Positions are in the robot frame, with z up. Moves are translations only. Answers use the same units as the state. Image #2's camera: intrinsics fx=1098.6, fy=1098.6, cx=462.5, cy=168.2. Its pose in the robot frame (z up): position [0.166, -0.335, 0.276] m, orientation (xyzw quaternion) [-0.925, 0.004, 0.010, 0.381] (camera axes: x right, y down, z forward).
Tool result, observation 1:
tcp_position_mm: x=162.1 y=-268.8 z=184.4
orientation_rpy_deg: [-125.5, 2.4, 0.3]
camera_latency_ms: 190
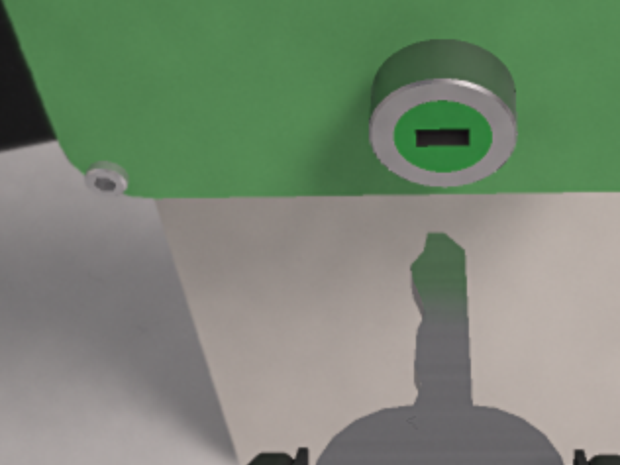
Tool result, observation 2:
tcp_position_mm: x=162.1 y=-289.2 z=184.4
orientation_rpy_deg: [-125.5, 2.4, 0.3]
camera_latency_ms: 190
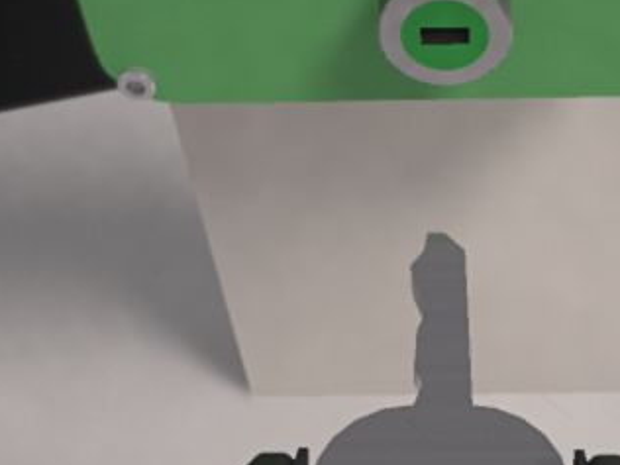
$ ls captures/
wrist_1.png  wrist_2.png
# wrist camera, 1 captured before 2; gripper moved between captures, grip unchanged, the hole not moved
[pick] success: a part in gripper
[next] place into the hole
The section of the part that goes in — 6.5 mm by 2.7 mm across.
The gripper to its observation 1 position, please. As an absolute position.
x=162.1 y=-268.8 z=184.4
